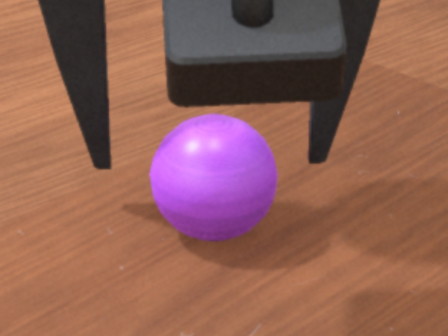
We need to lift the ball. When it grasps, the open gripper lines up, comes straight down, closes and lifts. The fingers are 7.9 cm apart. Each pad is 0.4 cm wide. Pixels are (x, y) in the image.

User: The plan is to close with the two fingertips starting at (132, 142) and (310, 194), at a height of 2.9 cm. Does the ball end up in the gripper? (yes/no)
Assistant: yes
